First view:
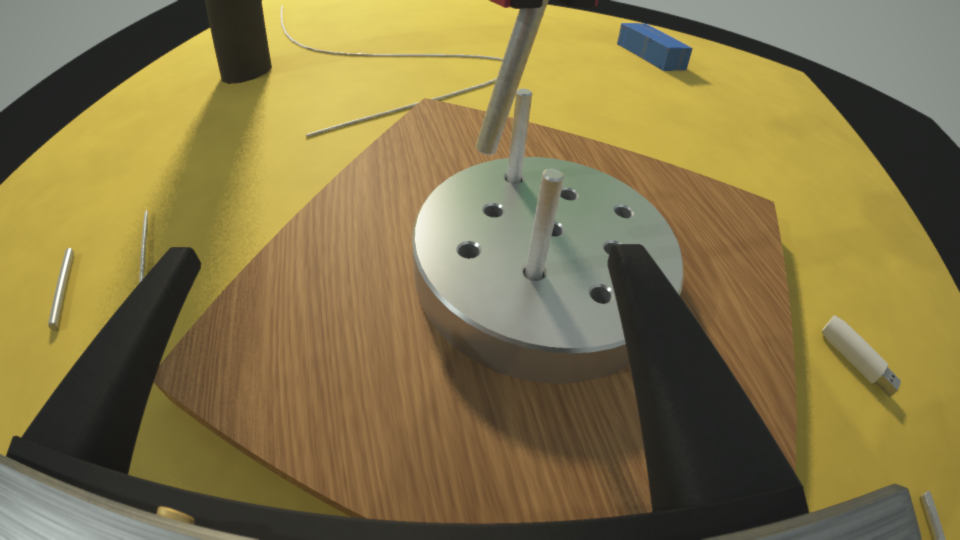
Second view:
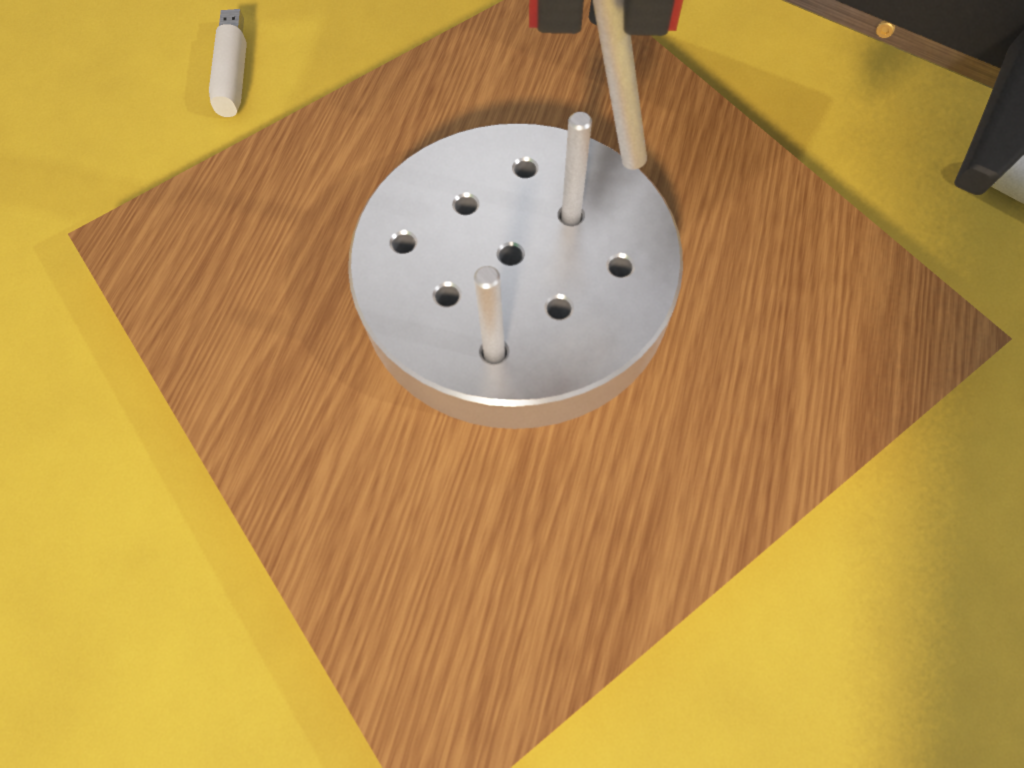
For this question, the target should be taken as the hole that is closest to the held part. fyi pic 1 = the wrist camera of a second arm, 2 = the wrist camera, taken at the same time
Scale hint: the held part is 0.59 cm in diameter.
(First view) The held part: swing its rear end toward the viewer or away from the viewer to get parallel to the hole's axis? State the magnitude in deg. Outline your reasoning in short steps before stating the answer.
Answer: If it were straight, the held part would be seen about 58° from end-on
It's seen about 66° from end-on
Its rear end leans 66 - 58 = 8° away from the viewer, so its lower end points toward the viewer
Answer: 8 degrees toward

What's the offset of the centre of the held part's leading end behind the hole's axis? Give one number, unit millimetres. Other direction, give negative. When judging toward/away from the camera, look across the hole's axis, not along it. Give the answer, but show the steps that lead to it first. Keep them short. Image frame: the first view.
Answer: The first view: lower end at [485, 150], hole at [468, 249]
The second view: lower end at [634, 161], hole at [620, 265]
Let g be the gap along the axis, d the offset away from the first view's camera, and s the offset to the right in the first view
s ≈ 2.9 mm
In the first view it looks 27.3 mm out along the axis: 0.71 g + 0.7 d - 0.01 s = 27.3
In the second view it looks 24.8 mm out along the axis: 0.56 g - 0.79 d + 0.26 s = 24.8
Solving: g = 40.3 mm, d = -1.9 mm
Answer: -1.9

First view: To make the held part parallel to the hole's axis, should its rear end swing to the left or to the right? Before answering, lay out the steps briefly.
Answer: Lower end at [485, 150]
30 mm back along its center line: [519, 48]
If it were straight, that would be at [492, 47]
The difference has a component of 27.0 px to the right
At about 4.14 px/mm, that's 27.0 / 4.14 = 6.5 mm
Its rear end leans asin(6.5 / 30) = 13° that way, so its lower end points to the left
Answer: left

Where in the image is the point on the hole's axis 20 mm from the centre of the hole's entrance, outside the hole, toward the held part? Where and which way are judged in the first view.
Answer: [471, 203]

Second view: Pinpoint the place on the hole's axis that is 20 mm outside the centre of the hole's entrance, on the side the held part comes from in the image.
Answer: [630, 223]

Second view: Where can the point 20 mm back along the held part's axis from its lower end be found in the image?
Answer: [624, 97]

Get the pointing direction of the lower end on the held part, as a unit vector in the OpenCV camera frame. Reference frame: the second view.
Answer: [0.27, 0.40, 0.88]

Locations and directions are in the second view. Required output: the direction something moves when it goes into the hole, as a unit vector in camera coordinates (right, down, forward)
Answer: [0.02, 0.40, 0.92]

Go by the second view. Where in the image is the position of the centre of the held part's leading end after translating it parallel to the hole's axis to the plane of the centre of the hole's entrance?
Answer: [615, 256]

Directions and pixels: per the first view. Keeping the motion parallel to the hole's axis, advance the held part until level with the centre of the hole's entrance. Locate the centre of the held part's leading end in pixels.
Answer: [477, 254]
